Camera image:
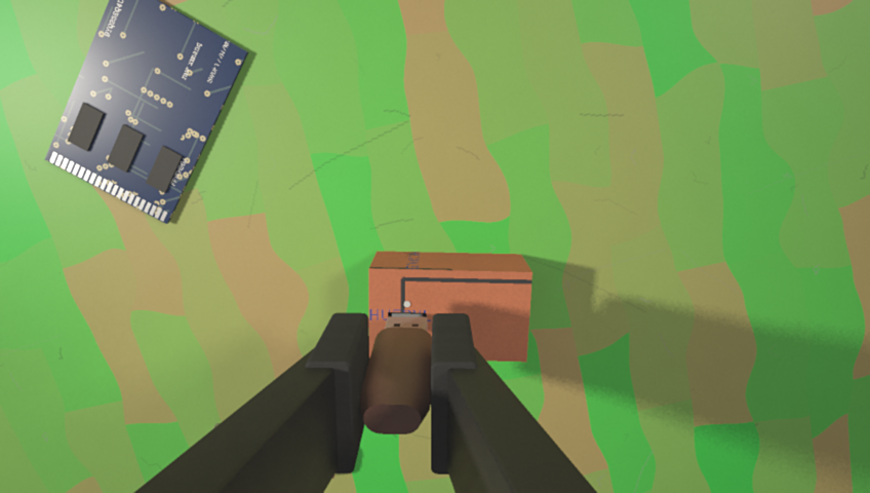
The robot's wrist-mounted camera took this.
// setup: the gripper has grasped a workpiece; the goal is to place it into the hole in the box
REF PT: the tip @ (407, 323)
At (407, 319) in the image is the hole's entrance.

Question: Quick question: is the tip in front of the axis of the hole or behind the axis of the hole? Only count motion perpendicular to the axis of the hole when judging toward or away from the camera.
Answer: in front
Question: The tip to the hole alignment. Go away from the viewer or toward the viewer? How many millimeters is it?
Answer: away, 1.8 mm
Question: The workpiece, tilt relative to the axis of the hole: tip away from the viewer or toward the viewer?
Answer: toward
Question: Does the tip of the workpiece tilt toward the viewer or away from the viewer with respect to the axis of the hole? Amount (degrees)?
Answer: toward, 6°
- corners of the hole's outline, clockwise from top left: (387, 311), (426, 312), (426, 327), (387, 326)
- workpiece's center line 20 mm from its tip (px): (402, 357)
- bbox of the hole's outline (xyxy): [387, 311, 426, 327]
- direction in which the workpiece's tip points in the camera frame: [0.03, -0.32, 0.95]
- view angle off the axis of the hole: 21°
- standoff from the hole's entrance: 7.7 mm
